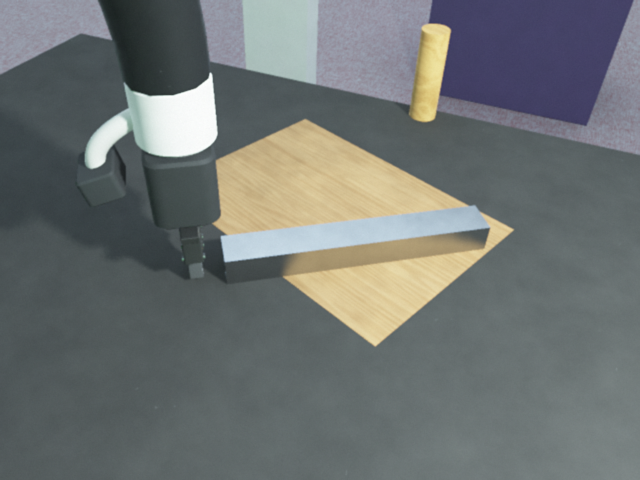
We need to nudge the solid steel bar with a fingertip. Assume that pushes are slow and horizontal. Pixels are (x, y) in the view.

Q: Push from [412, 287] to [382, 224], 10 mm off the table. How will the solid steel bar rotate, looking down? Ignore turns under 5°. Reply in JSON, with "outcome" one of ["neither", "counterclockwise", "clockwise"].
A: {"outcome": "counterclockwise"}
